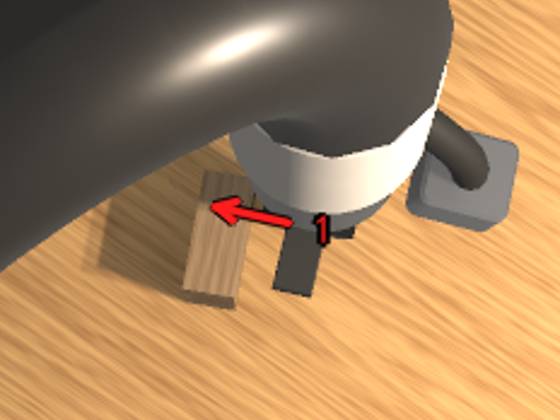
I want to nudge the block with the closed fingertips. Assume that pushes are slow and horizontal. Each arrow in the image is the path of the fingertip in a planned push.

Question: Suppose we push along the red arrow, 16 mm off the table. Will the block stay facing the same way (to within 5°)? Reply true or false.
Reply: false
